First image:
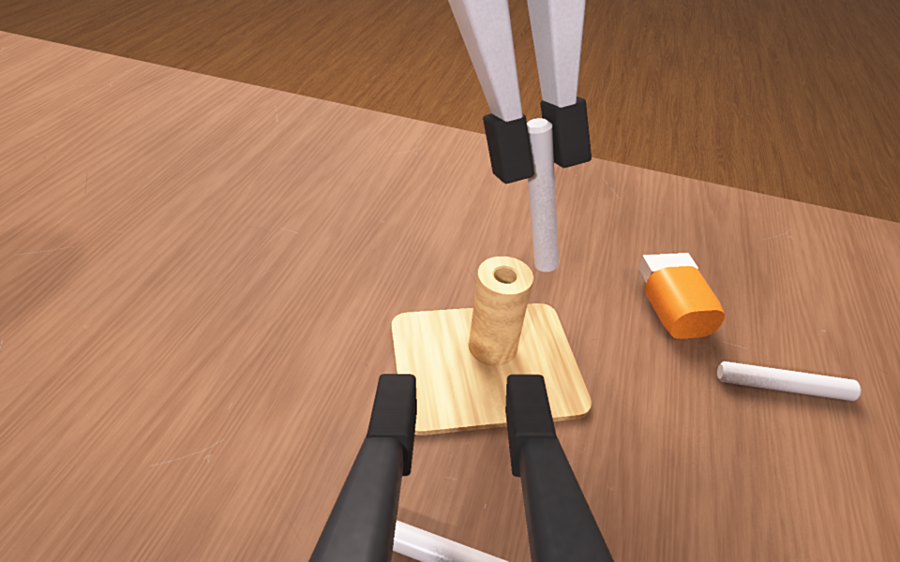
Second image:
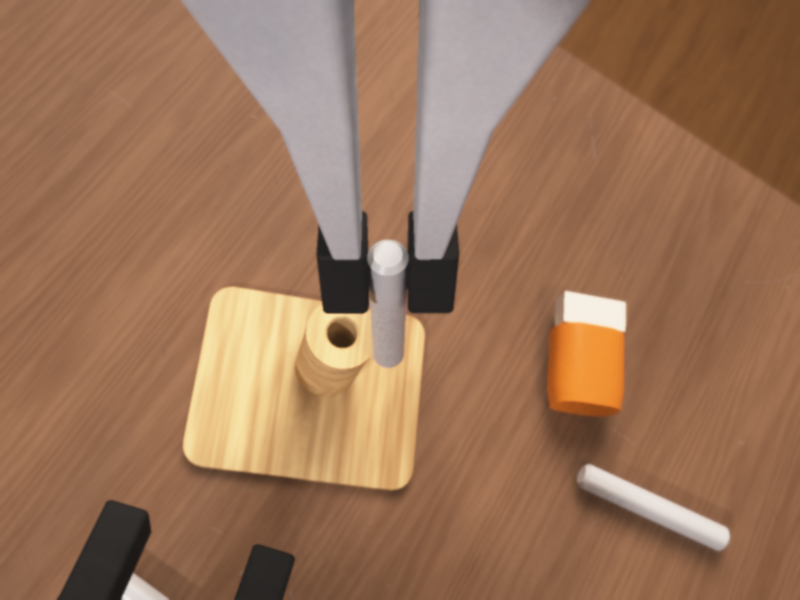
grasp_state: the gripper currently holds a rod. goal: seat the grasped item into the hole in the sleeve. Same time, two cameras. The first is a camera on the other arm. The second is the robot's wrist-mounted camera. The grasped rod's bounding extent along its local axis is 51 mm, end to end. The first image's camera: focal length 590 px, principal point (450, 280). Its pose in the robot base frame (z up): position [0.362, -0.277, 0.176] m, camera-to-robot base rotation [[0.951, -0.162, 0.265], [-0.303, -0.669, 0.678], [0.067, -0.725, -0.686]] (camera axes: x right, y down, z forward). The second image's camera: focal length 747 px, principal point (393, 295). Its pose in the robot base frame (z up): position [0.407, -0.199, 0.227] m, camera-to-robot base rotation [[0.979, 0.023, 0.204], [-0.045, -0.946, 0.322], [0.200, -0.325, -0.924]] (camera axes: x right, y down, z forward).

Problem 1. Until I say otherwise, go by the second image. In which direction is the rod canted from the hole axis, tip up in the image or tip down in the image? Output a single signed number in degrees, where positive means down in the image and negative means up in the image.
7

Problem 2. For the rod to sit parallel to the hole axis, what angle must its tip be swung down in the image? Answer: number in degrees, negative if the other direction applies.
-7

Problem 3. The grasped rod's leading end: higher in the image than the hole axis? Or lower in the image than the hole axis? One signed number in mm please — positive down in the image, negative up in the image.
7.5

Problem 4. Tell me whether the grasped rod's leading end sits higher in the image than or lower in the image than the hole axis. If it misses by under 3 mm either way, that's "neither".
lower

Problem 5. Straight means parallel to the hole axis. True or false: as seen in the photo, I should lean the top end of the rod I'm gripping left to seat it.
False

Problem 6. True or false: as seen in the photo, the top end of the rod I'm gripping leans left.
True

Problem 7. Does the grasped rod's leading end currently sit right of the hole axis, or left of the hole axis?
right

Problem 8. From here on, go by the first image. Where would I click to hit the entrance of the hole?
(505, 274)

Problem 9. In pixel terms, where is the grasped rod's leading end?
(547, 266)

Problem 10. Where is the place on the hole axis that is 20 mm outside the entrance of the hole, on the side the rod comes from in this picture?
(513, 228)

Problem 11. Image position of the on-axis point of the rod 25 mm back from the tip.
(542, 202)

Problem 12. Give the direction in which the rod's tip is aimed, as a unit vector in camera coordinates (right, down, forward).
[0.16, 0.76, 0.63]

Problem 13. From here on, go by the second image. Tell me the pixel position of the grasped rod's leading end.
(388, 355)

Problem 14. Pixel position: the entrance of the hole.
(342, 333)

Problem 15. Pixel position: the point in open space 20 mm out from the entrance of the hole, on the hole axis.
(354, 309)

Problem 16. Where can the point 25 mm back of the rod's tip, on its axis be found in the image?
(388, 312)

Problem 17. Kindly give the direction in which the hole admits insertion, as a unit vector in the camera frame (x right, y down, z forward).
[-0.20, 0.32, 0.92]

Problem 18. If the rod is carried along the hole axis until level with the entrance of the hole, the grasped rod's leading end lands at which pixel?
(382, 363)

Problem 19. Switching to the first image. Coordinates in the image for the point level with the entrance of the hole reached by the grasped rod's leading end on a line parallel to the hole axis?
(542, 285)
